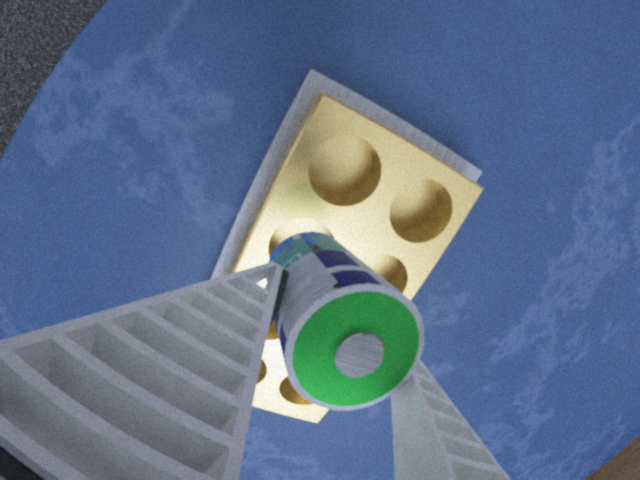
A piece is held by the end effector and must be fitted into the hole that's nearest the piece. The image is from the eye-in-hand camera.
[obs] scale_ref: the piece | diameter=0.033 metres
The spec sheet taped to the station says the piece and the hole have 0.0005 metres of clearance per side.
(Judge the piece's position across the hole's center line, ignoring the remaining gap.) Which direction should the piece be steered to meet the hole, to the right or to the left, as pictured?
It should be steered to the left.
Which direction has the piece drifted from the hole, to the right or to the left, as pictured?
It has drifted to the right.
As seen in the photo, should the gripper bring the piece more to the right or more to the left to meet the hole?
It should bring it more to the left.
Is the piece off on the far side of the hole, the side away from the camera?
No
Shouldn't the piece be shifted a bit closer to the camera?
No
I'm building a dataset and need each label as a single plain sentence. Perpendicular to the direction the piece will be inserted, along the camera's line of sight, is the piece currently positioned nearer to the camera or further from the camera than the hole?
It is positioned nearer to the camera.
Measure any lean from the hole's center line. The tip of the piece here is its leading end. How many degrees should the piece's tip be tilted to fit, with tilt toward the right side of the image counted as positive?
8°
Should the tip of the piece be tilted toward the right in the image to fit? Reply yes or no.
yes
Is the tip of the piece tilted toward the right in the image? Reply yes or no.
no
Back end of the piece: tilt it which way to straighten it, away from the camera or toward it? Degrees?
Away from the camera, 11°
